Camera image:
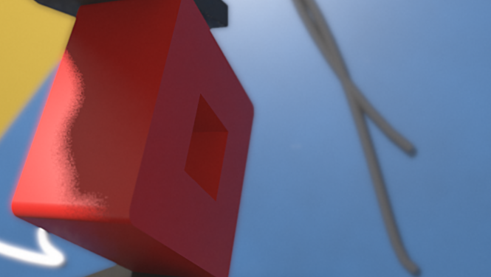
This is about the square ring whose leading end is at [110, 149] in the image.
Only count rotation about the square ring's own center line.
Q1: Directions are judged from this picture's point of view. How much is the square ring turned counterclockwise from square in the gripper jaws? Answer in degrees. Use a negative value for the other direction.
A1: -25

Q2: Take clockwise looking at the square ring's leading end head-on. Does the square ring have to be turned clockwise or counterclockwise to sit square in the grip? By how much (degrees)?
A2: Clockwise, 25°

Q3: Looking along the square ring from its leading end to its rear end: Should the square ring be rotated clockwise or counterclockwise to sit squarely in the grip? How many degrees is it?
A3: Clockwise, 25°

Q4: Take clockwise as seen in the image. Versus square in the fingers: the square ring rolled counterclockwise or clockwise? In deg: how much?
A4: Clockwise, 25°
